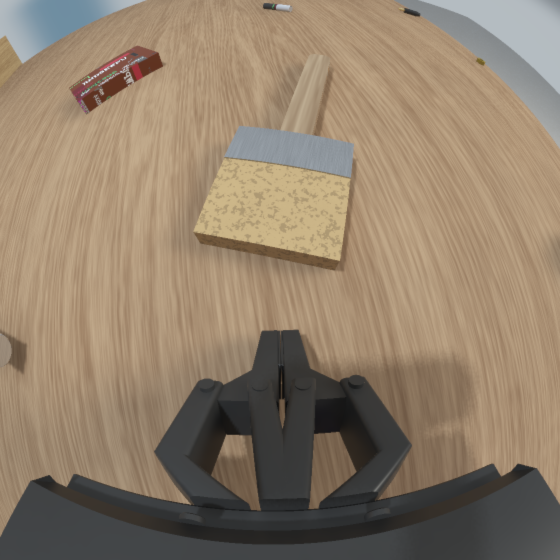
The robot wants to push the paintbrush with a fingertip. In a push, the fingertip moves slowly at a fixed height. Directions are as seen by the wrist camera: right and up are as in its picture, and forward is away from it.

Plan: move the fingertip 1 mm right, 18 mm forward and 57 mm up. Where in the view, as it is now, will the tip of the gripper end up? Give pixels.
[282, 216]

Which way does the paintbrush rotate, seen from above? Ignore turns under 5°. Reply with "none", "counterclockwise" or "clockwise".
none

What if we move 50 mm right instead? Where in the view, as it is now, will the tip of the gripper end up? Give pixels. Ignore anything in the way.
[397, 342]
